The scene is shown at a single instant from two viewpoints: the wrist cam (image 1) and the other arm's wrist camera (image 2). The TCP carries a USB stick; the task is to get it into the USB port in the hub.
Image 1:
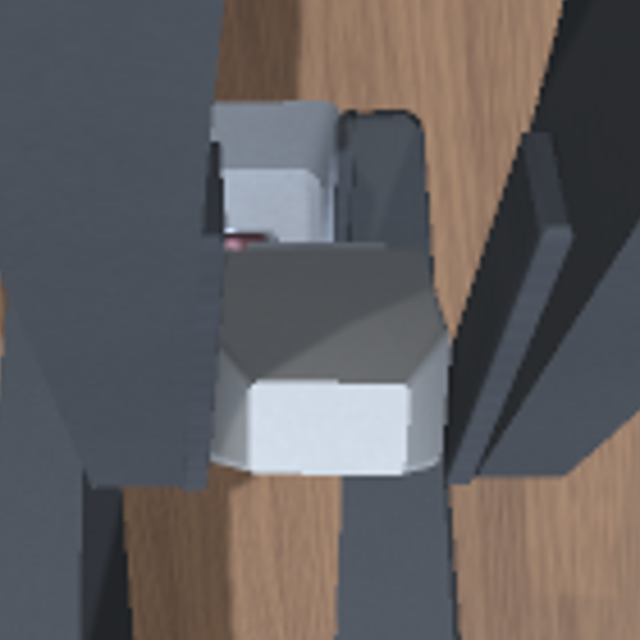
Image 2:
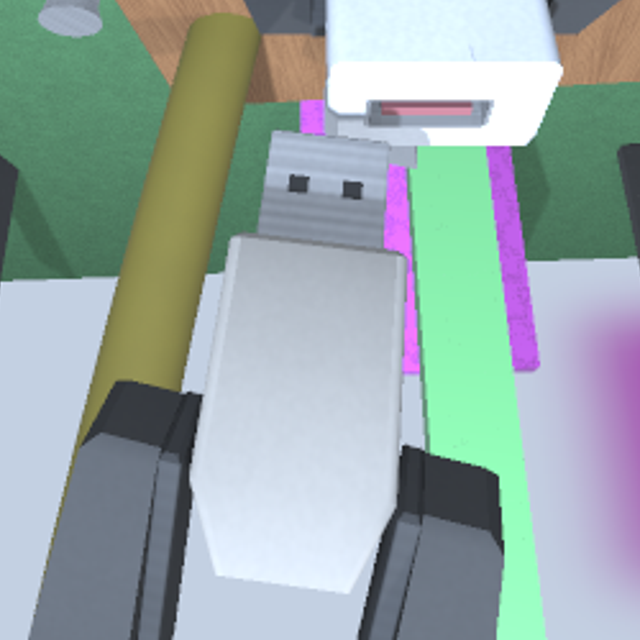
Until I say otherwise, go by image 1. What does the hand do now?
Swing the USB stick's tail end 4.9° to the left and 5.6° away from the viewer, pivoting on its tip. Move the USB stick 9.5 mm to the left and 4.2 mm away from the viewer. Then guide it straight in.

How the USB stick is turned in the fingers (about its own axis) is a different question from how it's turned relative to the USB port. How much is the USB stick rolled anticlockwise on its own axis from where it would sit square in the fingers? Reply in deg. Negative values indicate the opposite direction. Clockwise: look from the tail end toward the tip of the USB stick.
-0.1
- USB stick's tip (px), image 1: (315, 267)
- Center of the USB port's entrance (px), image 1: (204, 258)
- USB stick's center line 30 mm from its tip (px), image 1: (324, 386)
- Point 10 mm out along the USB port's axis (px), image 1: (186, 297)
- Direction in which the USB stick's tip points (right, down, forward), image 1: [0.12, -0.42, 0.90]
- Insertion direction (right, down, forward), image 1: [0.22, -0.47, 0.85]
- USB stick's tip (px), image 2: (330, 144)
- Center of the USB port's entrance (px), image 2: (428, 113)
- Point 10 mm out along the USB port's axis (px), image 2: (437, 200)
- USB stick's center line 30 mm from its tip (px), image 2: (294, 470)
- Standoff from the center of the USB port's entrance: 3.4 mm
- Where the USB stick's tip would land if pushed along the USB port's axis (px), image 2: (329, 116)
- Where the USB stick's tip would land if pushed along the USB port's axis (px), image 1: (318, 254)

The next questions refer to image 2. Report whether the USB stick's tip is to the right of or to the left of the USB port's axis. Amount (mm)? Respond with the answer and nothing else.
Left, 10.4 mm
